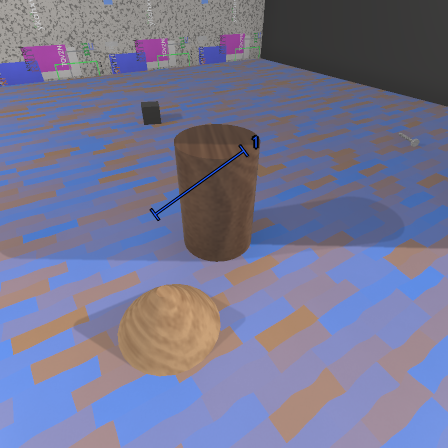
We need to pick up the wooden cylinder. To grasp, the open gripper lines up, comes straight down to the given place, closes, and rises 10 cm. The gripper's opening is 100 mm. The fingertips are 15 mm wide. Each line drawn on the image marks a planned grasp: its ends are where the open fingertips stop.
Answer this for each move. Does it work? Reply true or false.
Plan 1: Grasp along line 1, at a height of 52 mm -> true
